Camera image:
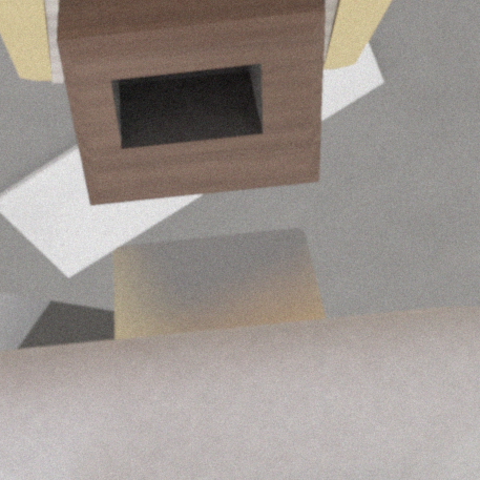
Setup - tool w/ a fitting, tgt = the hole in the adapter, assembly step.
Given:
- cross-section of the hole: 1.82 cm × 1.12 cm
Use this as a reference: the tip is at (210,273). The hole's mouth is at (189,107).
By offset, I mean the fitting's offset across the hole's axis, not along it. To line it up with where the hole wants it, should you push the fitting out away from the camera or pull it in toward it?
Push out

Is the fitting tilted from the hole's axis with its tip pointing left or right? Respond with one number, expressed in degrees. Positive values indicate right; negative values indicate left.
0.0

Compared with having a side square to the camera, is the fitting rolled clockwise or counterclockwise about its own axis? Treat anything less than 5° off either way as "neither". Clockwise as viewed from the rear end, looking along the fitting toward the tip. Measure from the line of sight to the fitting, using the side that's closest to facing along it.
neither

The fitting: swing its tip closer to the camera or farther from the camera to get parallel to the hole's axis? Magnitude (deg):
0.4° closer

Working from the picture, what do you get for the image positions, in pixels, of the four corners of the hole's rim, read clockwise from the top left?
(110,80), (261,63), (263,133), (121,149)

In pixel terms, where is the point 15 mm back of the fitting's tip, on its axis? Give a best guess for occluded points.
(228,405)

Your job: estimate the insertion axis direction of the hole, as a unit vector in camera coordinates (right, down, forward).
[-0.04, -0.68, 0.74]

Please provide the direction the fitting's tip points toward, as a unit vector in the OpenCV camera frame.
[-0.04, -0.67, 0.74]

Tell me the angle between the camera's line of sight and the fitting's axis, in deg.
49.3

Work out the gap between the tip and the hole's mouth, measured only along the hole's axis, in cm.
2.9

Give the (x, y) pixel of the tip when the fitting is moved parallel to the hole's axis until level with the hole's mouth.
(186,88)

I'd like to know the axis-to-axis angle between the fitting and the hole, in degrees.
0.4
